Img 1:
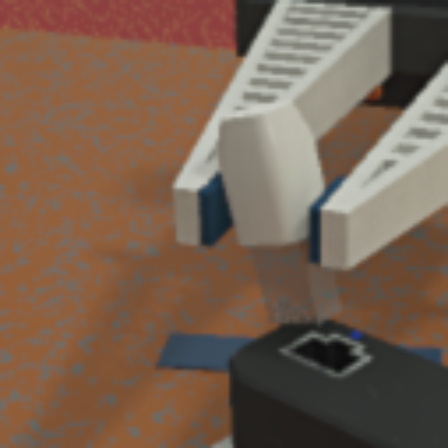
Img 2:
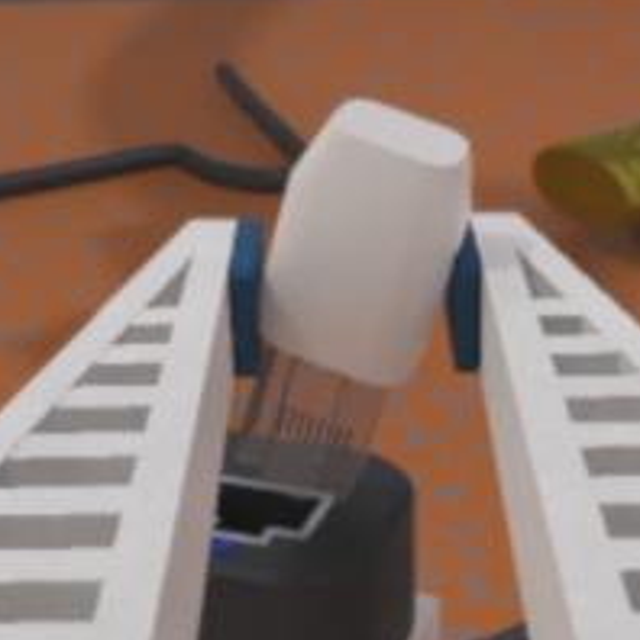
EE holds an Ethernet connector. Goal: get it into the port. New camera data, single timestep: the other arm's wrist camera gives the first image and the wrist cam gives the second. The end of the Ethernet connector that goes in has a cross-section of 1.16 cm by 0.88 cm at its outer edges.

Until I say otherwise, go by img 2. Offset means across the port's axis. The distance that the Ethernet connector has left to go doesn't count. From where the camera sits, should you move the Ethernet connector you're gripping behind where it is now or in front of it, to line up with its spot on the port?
Behind
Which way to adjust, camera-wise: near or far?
Far.
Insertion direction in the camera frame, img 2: [0.03, 0.91, 0.41]
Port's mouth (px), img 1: x=325, y=354
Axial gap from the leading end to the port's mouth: 5.6 mm
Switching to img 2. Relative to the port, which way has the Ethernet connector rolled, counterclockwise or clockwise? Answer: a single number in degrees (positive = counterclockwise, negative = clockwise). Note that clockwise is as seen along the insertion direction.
+3
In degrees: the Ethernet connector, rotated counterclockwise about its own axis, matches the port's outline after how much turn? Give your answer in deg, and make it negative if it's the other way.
-3
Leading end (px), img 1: x=305, y=318
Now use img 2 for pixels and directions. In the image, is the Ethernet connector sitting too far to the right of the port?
Yes
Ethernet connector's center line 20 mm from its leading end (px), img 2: x=350, y=295
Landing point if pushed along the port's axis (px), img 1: x=306, y=346
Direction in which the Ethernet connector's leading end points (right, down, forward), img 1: [0.24, 0.92, 0.32]
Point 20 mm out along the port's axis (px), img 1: x=325, y=250
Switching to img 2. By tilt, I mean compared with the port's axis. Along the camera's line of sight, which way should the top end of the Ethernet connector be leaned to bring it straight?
Away from the camera
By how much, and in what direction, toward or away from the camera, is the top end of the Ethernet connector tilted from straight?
8° toward the camera
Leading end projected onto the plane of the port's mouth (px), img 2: x=300, y=513
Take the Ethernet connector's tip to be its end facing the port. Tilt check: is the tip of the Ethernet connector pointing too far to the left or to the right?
left
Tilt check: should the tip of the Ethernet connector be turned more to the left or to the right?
right
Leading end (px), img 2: x=298, y=465
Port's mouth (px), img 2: x=257, y=505
